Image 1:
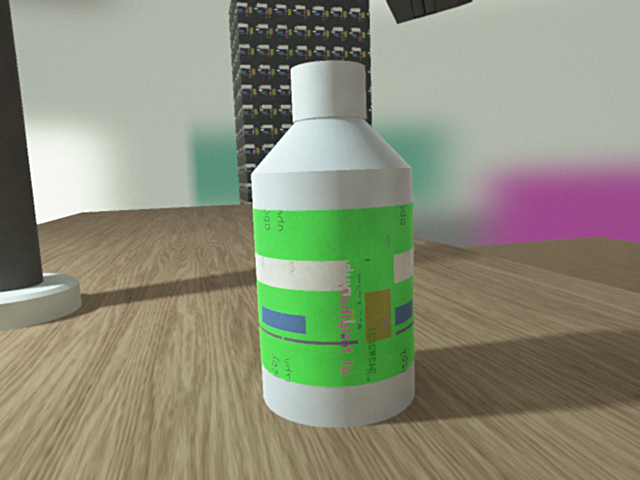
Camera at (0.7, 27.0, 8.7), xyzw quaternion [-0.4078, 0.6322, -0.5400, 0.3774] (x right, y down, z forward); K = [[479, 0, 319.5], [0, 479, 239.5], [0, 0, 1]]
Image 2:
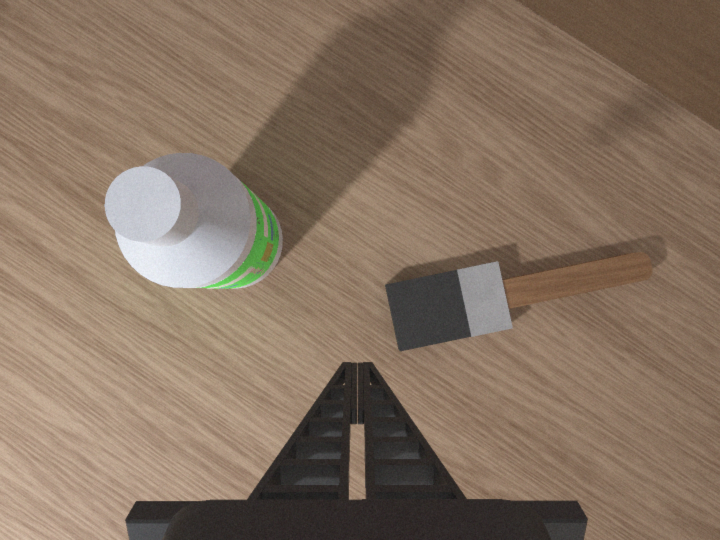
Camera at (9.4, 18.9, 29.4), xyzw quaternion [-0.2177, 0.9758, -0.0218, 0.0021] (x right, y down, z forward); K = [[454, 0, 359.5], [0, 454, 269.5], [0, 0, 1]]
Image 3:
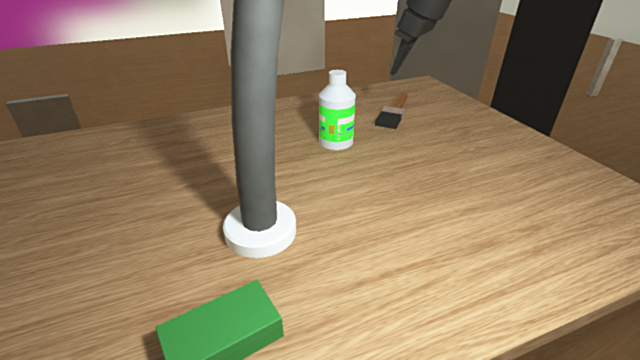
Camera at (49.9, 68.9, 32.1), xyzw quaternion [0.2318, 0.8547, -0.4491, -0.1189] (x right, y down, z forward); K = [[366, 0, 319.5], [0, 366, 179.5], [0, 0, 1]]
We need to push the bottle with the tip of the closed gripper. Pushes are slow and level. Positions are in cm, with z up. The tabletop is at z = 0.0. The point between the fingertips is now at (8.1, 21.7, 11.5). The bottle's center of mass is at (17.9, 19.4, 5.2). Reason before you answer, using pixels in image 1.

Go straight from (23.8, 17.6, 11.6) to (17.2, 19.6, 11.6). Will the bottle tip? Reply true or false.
Center of mass: (334, 264)
Path: (314, 120) to (332, 97)
The push is 11.6 cm up, and the edge of the base is 3.1 cm past the center of mass.
Tipping takes table friction over about 0.3, and most tables have more.
Answer: true
